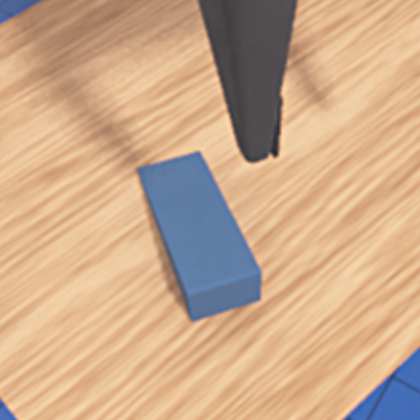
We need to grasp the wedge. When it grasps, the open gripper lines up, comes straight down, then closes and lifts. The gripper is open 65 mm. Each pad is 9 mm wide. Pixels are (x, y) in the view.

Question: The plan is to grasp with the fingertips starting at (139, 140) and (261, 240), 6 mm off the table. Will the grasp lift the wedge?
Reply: No
